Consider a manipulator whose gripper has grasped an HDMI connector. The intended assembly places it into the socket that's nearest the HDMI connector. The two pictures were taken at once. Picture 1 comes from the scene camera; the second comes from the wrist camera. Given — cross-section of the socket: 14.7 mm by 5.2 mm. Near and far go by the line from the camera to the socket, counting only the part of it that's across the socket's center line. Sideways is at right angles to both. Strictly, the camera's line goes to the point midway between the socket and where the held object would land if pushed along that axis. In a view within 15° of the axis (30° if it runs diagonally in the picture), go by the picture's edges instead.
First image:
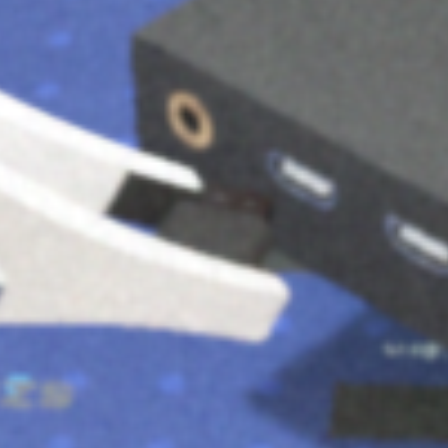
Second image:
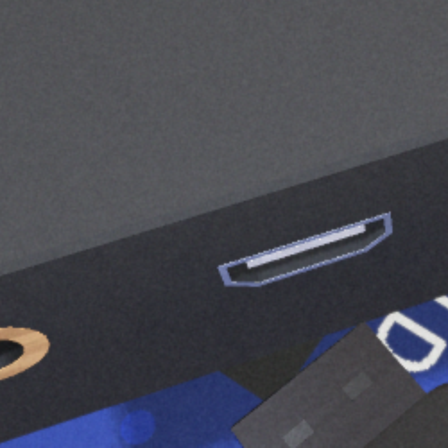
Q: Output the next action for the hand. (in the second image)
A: Swing the HDMI connector's back end 22° left, pivoting on its tip. Shift the HDMI connector 3.7 mm right and 1.2 mm away from the camera. Then guide it straight in.
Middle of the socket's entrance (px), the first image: [302, 182]
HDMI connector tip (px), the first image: [243, 197]
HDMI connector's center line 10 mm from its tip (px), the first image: [222, 228]
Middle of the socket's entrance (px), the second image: [308, 254]
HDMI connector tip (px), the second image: [300, 380]
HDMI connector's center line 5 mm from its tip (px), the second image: [336, 425]
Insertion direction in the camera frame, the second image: [-0.33, -0.78, 0.54]
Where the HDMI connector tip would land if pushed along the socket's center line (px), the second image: [267, 261]
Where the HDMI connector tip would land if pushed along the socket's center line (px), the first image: [287, 168]
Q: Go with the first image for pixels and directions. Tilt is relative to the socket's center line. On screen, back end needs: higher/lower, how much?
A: Higher, 15°
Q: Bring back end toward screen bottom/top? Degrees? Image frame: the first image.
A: Toward screen top, 15°
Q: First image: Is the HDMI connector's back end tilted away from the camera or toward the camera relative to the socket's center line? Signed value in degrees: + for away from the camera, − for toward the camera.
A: -16
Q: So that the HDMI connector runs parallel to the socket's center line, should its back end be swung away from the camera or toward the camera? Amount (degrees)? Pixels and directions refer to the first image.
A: 16° away
